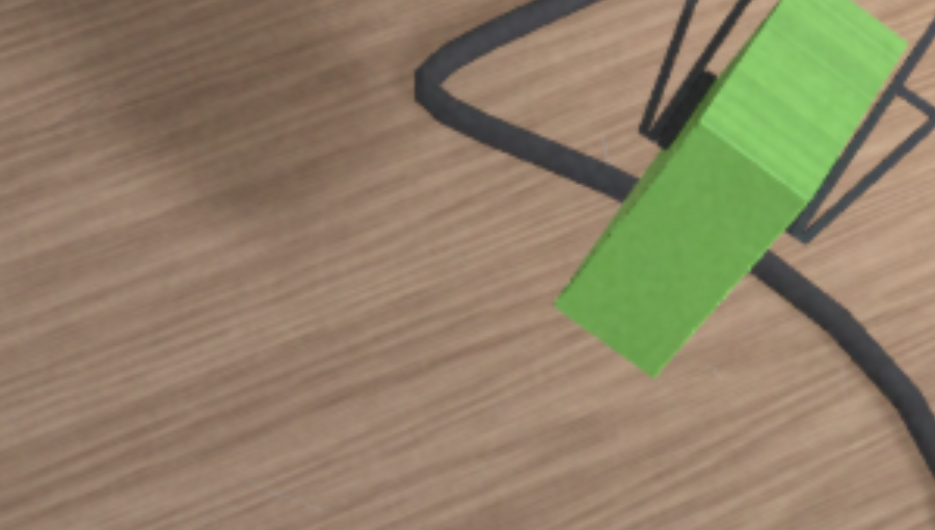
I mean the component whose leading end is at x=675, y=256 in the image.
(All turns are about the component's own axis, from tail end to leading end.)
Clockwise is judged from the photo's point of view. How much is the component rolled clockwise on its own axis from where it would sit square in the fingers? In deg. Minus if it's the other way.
3
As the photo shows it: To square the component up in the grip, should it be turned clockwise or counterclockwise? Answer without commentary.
counterclockwise
